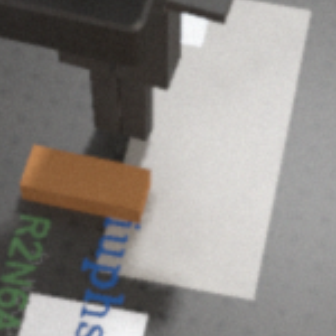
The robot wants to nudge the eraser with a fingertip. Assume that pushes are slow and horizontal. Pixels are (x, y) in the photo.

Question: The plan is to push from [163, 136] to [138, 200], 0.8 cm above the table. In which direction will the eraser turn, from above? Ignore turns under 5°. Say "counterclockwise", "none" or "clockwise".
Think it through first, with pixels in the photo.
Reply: In the photo, it goes mostly down.
The center of mass is at [86, 184].
The push's line passes right of the center of mass.
Pushing down, right of the center of mass, turns it clockwise.
Answer: clockwise
